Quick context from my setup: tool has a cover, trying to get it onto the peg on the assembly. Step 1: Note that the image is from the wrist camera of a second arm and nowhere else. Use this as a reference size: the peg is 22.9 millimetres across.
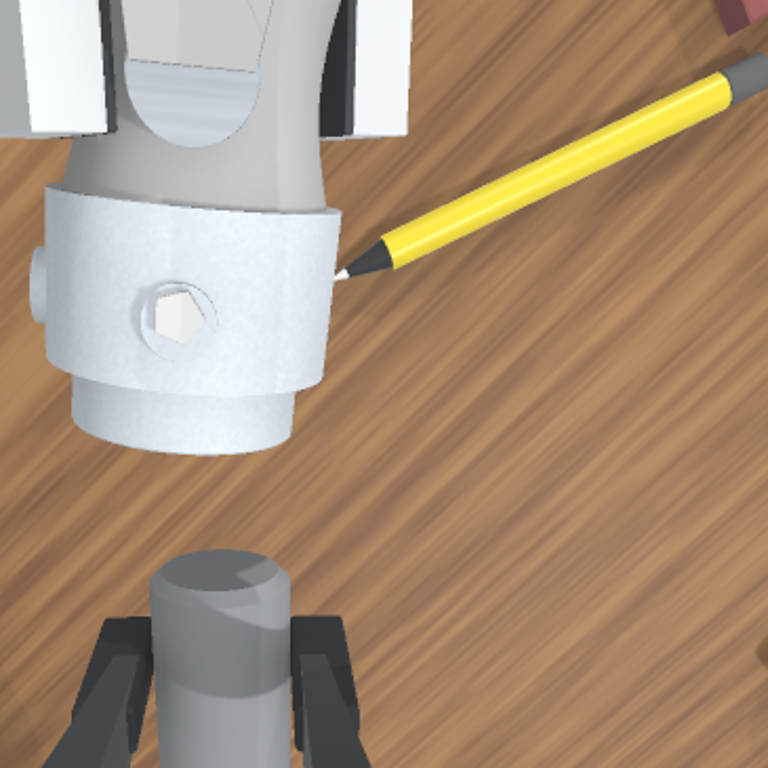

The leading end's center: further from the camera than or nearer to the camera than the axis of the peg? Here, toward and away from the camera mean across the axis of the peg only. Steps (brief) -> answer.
Leading end at (182, 423), peg at (219, 569)
Gap along the axis ≈ 22.5 mm
Pushed straight on, it lands at (188, 558)
Its miss has a component of 11.7 px further from the camera
Scale that way ≈ 2.14 px/mm
Offset = 11.7 / 2.14 = 5.5 mm
Answer: Further
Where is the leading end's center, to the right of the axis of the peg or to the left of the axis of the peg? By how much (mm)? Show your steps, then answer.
Leading end at (182, 423), peg at (219, 569)
Gap along the axis ≈ 22.5 mm
Pushed straight on, it lands at (188, 558)
Its miss has a component of 30.9 px to the left
Scale that way ≈ 6.12 px/mm
Offset = 30.9 / 6.12 = 5.0 mm
Answer: Left, 5.0 mm
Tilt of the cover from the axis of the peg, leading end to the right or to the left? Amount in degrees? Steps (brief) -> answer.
Leading end at (182, 423)
50 mm back along its center line: (203, 57)
If it were straight, that would be at (167, 57)
The difference has a component of 36.1 px to the right
At about 7.4 px/mm, that's 36.1 / 7.4 = 4.9 mm
Its tail end leans asin(4.9 / 50) = 6° that way, so its leading end points to the left
Answer: Left, 6°
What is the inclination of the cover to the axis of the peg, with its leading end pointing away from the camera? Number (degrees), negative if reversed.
+2
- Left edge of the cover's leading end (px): (72, 415)
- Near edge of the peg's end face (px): (221, 591)
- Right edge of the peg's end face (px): (277, 567)
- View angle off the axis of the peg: 69°
